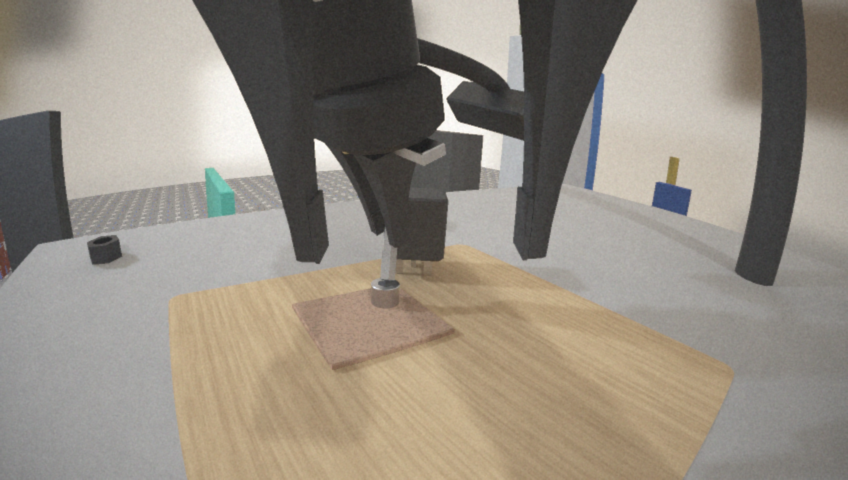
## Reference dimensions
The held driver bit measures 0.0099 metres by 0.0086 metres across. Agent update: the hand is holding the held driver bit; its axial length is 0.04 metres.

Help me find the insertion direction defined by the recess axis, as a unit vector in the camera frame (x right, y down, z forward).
[-0.06, 0.95, 0.31]

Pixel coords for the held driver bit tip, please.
(387, 280)

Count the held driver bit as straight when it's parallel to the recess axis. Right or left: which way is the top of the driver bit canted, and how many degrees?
Right, 3 degrees

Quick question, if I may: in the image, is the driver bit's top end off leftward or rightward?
It is off 3° rightward.

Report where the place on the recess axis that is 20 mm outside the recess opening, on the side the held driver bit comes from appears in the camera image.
(386, 253)

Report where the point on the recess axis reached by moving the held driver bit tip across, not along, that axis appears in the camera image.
(385, 281)

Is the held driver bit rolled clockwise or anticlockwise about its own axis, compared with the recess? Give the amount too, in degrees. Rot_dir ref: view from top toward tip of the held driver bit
Can't tell exactly from this view: probably between 1° clockwise and 28° anticlockwise. I'd look again from closer, or from another side.

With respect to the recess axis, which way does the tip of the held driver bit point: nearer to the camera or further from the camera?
Nearer

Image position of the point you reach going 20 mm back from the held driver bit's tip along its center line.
(389, 248)

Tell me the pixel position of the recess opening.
(385, 283)

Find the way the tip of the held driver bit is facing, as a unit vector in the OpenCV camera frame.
[-0.08, 1.00, -0.04]

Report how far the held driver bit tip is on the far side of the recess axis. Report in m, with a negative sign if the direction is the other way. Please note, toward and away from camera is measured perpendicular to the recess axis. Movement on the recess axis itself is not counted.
0.002

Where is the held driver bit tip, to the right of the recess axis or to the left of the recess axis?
Right

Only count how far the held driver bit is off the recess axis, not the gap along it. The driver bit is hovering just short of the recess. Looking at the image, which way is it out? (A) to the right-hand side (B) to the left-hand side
A

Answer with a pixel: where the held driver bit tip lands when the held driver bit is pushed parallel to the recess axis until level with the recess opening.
(387, 282)

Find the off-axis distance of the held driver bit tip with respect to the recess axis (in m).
0.002 m
